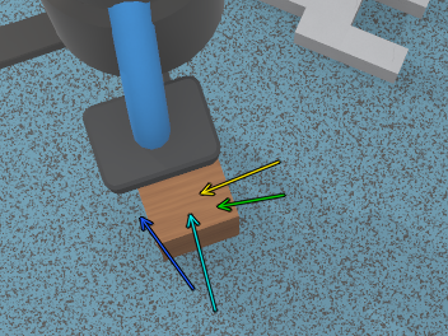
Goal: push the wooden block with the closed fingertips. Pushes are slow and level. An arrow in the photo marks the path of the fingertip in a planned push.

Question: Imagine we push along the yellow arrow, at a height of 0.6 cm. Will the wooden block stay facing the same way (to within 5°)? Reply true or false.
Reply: false
